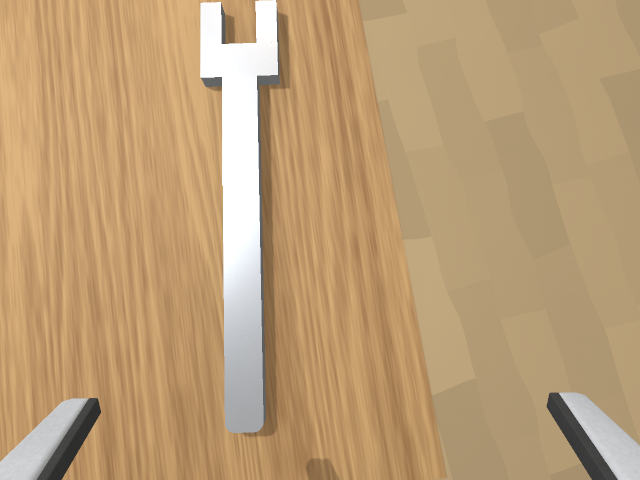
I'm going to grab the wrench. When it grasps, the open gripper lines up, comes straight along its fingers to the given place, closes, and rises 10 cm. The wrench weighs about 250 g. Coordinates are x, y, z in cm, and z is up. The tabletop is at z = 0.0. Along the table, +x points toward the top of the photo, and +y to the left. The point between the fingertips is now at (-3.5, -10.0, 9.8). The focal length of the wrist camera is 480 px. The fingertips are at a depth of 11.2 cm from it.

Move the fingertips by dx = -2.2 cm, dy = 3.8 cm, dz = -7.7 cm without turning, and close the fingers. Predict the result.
The fingers miss it, and close on air.

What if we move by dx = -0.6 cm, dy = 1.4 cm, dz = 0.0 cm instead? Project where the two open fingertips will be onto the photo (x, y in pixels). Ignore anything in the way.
(40, 430) and (489, 424)

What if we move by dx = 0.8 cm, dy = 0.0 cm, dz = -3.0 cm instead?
(148, 353) and (498, 349)

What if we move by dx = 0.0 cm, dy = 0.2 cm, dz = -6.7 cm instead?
(177, 367) and (458, 363)
